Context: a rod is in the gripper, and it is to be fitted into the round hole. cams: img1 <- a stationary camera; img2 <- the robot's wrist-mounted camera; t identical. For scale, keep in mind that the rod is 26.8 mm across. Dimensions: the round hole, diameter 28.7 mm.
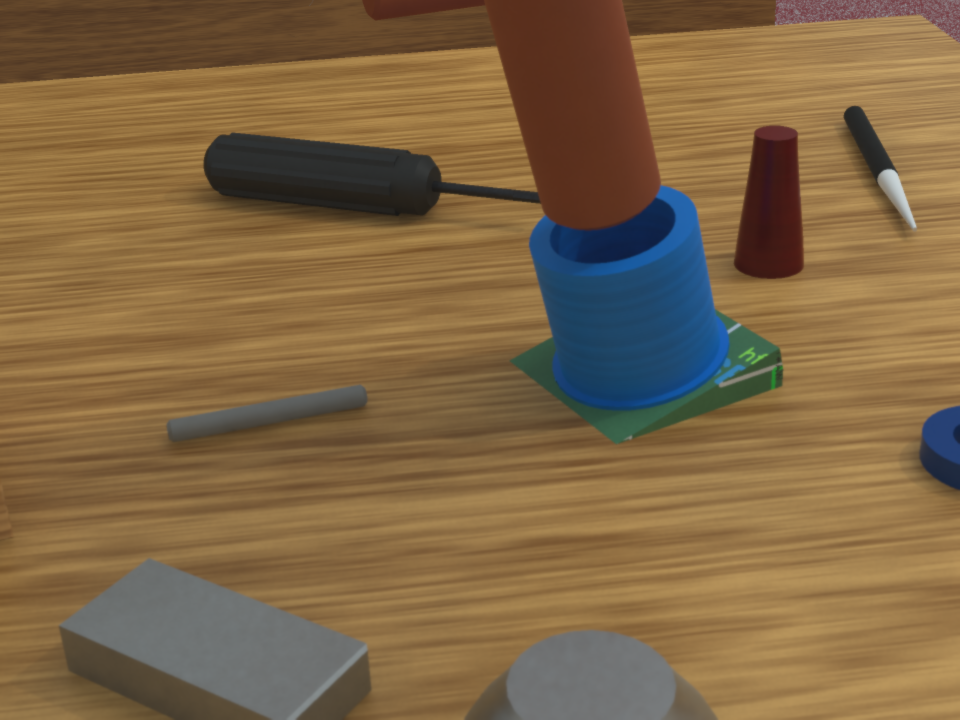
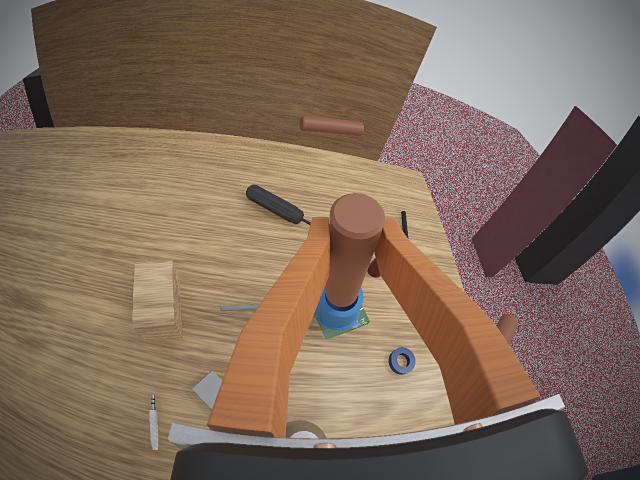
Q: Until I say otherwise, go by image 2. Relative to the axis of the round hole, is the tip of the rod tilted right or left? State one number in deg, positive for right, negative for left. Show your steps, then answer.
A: Tip at (341, 292)
50 mm back along its center line: (346, 267)
If it were straight, that would be at (348, 263)
The difference has a component of 0.6 px left
At about 1.48 px/mm, that's 0.6 / 1.48 = 0.4 mm
Its back end leans asin(0.4 / 50) = 0° that way
=> 0

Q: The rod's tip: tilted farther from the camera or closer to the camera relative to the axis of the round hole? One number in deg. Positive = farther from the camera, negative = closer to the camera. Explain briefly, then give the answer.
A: Tip at (341, 292)
50 mm back along its center line: (346, 267)
If it were straight, that would be at (348, 263)
The difference has a component of 4.5 px closer to the camera
At about 1.3 px/mm, that's 4.5 / 1.3 = 3.5 mm
Its back end leans asin(3.5 / 50) = 4° that way, so its tip points farther from the camera
=> 4

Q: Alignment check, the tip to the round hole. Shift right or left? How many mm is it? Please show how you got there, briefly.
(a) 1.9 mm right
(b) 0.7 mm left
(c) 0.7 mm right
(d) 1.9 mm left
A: Tip at (341, 292), round hole at (341, 295)
Gap along the axis ≈ 7.6 mm
Pushed straight in, it lands at (340, 295)
Its miss has a component of 0.8 px left
Scale that way ≈ 1.17 px/mm
Offset = 0.8 / 1.17 = 0.7 mm
=> c
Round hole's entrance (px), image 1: (612, 227)
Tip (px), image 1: (602, 199)
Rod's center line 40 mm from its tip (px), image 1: (563, 40)
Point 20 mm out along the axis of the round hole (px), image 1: (594, 149)
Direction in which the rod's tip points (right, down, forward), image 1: [0.25, 0.75, 0.61]
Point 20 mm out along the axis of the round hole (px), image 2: (344, 286)
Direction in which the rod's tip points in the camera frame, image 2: [0.00, 0.49, 0.87]
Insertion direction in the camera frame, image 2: [-0.03, 0.55, 0.84]
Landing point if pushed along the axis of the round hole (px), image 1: (609, 228)

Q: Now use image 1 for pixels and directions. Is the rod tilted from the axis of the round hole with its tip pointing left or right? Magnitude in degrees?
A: Right, 1 deg
